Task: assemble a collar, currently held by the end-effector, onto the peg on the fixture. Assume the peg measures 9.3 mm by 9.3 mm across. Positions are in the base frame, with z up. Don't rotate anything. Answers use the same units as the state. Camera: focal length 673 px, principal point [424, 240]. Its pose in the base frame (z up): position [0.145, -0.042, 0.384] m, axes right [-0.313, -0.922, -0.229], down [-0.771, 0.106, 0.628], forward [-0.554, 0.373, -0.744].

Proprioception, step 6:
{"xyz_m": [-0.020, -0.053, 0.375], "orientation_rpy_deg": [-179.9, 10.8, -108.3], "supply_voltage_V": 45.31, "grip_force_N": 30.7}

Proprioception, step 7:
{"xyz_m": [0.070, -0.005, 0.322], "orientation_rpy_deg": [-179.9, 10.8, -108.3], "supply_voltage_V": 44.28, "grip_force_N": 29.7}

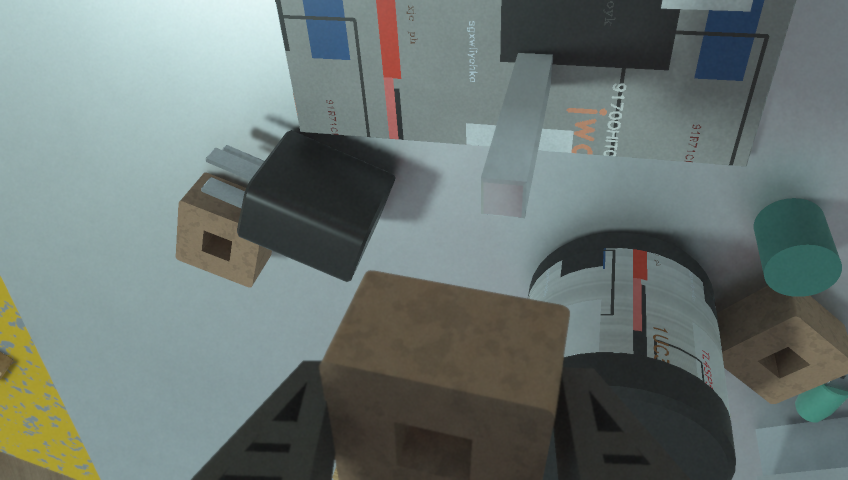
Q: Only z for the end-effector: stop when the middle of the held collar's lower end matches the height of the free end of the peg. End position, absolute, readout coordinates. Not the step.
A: [0.070, -0.005, 0.280]
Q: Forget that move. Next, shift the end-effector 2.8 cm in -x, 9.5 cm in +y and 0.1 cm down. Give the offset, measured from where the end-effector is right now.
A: [-0.028, 0.095, -0.001]
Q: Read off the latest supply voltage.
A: 44.28 V
